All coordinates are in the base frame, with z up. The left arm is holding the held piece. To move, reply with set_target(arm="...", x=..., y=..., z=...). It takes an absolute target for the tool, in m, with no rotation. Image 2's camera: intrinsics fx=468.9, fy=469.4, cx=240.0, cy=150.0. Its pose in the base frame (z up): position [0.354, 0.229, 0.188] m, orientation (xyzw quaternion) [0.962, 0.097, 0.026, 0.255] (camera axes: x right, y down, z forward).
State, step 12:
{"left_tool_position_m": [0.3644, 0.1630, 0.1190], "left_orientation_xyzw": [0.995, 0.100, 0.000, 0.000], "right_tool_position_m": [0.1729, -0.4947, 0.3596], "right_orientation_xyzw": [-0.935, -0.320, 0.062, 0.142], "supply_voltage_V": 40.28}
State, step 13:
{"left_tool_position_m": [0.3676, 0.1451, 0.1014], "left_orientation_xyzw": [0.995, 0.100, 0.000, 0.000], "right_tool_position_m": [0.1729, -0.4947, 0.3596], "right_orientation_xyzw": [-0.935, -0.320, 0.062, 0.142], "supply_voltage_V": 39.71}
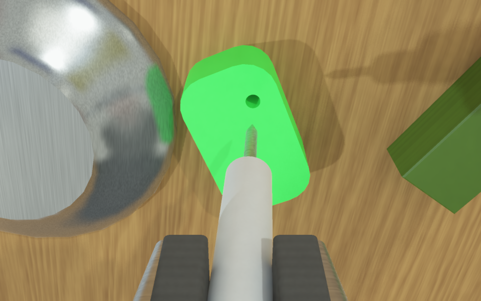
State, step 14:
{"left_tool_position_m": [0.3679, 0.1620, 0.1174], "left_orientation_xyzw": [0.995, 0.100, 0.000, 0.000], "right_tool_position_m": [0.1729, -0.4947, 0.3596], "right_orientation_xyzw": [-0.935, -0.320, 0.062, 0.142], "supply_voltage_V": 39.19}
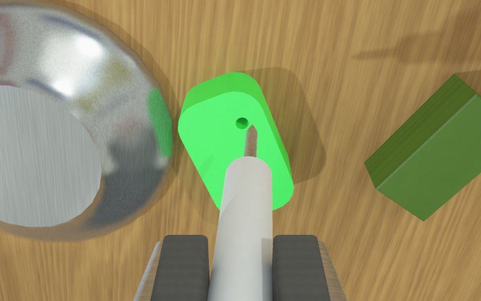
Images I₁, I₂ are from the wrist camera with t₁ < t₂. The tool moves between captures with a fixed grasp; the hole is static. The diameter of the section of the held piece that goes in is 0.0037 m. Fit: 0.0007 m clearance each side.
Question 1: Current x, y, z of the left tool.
[0.3679, 0.1620, 0.1174]
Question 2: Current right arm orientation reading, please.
[-0.935, -0.320, 0.062, 0.142]
